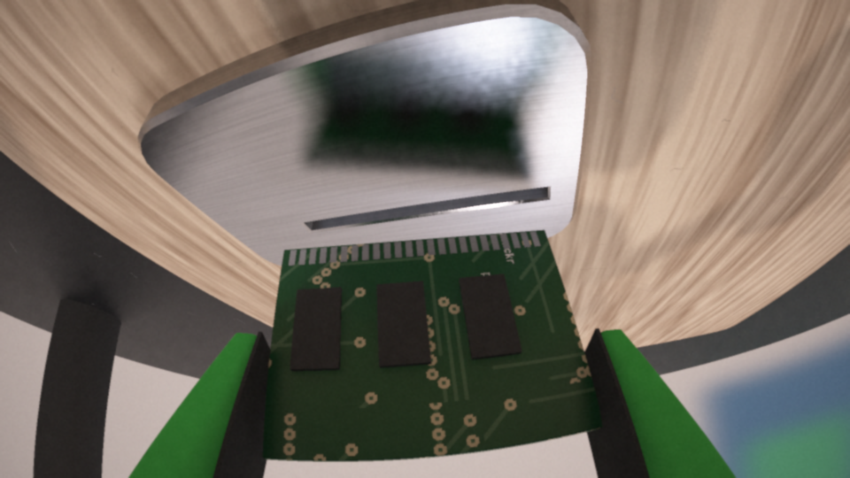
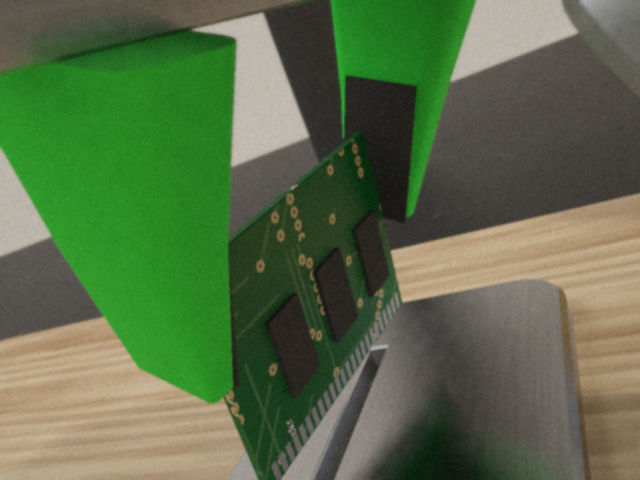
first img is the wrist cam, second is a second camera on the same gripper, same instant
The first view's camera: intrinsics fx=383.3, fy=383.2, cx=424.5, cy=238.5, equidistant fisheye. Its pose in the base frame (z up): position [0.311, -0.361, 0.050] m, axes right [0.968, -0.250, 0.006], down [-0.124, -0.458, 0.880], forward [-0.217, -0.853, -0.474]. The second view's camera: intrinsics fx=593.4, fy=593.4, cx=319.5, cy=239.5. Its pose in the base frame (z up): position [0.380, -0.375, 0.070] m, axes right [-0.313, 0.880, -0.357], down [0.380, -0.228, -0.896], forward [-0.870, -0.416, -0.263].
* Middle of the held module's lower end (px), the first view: (415, 241)
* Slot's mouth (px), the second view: (346, 422)
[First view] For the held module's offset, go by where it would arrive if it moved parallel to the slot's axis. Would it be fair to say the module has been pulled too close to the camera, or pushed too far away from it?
pulled
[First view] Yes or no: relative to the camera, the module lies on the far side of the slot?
No
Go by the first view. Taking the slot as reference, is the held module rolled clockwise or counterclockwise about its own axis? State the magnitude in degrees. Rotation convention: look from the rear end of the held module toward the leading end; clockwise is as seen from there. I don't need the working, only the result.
Clockwise, 14°
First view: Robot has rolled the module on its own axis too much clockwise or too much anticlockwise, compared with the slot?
clockwise
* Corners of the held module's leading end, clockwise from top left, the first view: (287, 248), (541, 229), (539, 234), (289, 253)
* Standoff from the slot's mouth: 8.6 mm
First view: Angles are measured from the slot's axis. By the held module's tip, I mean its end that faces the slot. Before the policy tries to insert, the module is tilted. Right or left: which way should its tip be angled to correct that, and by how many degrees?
Right, 4 degrees
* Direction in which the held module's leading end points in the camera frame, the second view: [0.25, 0.87, 0.43]
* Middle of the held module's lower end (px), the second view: (344, 382)
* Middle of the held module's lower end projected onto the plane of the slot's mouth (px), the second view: (360, 421)
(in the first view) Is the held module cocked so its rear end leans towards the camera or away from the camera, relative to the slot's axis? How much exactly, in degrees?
Towards, 11°
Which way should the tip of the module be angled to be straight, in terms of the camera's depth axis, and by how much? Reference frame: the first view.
Toward the camera, 11°
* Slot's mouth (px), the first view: (419, 211)
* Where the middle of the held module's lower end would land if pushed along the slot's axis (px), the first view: (415, 203)
